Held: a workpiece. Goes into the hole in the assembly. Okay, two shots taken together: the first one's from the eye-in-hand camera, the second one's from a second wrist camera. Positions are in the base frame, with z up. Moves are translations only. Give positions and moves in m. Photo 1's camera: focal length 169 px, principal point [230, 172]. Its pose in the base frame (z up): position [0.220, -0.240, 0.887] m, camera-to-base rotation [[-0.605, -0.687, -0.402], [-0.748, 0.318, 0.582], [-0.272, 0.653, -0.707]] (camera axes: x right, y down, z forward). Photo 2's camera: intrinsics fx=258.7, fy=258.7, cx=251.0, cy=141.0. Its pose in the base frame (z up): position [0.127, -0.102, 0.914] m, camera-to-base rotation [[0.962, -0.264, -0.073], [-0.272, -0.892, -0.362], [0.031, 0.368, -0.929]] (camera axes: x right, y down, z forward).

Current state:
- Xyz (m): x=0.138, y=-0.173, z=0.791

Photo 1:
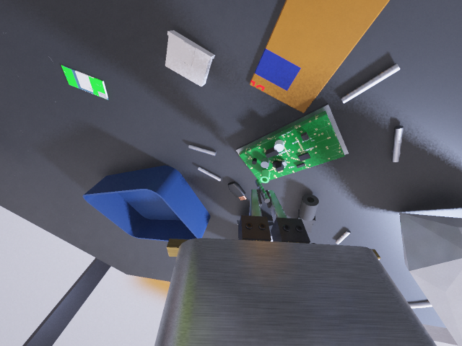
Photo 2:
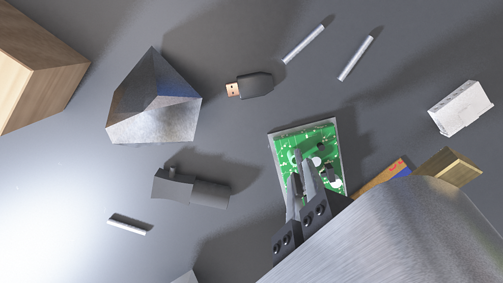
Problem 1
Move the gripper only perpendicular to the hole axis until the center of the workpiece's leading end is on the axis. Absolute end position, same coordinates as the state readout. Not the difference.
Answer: x=0.136, y=-0.179, z=0.791
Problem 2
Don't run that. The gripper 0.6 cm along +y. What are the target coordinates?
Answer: x=0.138, y=-0.167, z=0.791
